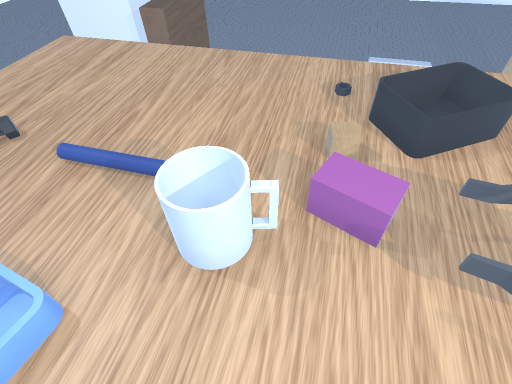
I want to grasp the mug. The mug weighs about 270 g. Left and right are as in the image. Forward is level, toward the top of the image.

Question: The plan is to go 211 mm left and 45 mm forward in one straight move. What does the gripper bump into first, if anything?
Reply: The block
